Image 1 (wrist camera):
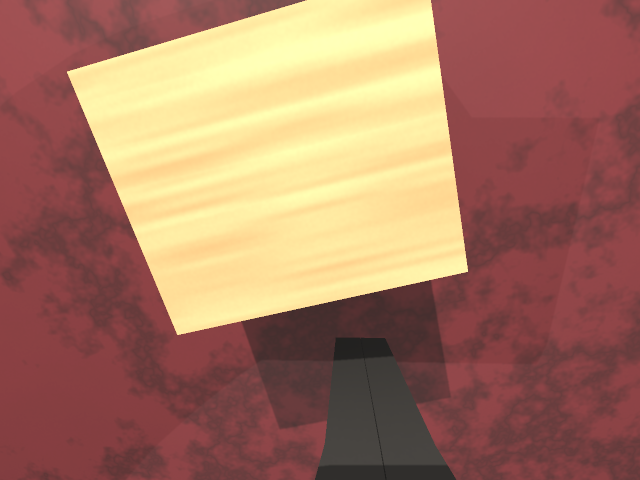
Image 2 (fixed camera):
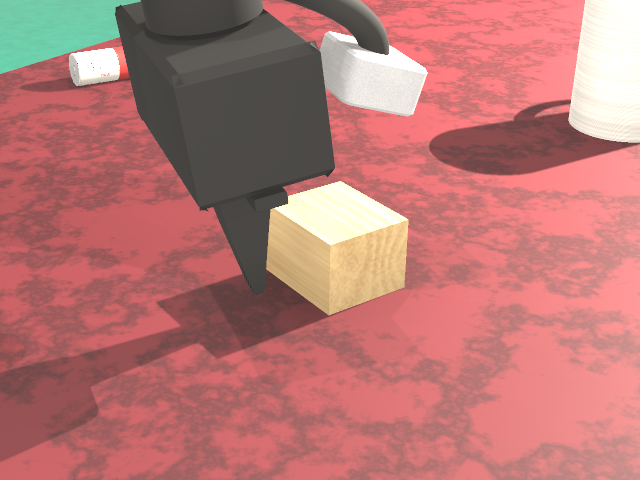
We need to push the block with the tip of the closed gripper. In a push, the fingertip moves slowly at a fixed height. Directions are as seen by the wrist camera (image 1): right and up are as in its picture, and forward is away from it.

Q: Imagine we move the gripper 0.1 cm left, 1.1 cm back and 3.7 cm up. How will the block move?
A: It slides, and turns counterclockwise by about 10° (seen from above).
